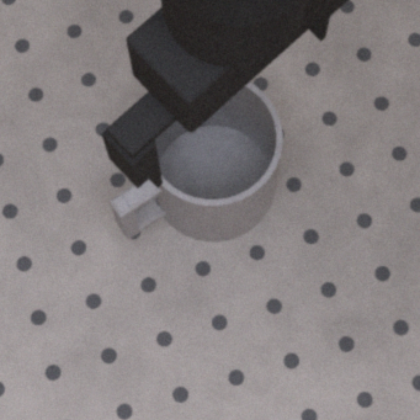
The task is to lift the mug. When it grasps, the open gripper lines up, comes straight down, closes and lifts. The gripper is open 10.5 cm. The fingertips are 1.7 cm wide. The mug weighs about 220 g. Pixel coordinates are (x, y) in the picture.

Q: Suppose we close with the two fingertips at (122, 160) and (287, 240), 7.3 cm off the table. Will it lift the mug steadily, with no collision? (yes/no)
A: yes
